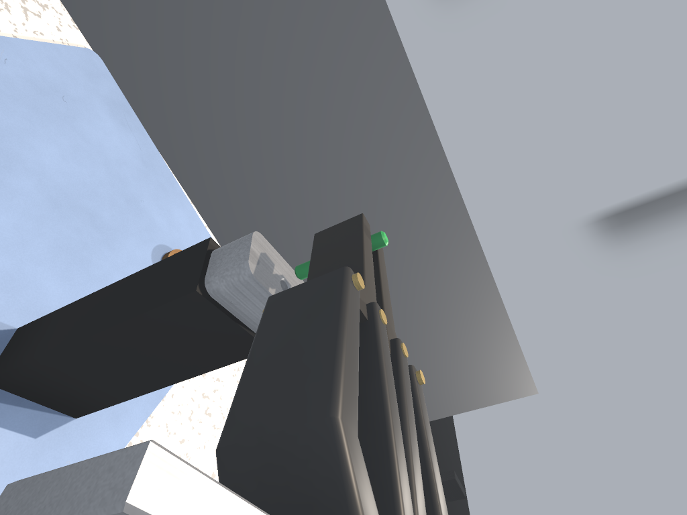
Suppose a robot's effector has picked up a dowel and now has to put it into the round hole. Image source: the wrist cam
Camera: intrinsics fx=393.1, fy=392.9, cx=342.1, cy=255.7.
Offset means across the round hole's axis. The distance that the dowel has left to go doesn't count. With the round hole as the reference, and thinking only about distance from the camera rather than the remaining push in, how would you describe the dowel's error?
Closer to the camera than the target
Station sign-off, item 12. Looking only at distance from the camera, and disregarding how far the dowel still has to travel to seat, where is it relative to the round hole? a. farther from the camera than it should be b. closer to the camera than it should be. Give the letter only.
b
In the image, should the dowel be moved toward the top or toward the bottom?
Bottom
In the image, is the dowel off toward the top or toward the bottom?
Top
